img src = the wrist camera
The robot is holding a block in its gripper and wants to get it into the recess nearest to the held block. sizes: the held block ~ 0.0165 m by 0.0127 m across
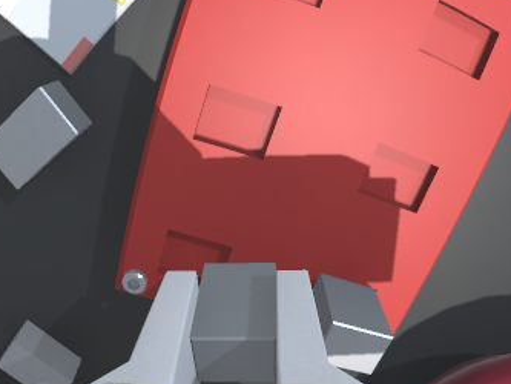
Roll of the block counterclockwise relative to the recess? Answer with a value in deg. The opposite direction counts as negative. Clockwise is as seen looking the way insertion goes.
20

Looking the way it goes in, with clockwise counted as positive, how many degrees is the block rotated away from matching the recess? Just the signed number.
-20

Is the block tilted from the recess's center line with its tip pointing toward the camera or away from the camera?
Toward

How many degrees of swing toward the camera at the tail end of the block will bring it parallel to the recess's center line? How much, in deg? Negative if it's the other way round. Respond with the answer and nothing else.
6

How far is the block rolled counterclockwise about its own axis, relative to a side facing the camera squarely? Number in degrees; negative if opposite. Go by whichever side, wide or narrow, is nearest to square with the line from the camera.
7

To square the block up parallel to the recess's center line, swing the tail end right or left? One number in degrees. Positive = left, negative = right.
-1

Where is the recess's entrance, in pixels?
[193, 260]

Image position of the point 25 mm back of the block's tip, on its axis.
[234, 360]

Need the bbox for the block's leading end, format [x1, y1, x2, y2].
[206, 263, 274, 303]

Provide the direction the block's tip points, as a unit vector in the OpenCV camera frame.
[0.00, -0.62, 0.79]

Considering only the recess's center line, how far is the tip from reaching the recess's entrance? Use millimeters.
12 mm

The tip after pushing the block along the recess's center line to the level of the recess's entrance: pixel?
[242, 260]

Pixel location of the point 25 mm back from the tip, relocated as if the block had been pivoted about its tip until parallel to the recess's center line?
[238, 351]

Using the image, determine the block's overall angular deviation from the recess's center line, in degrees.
6°
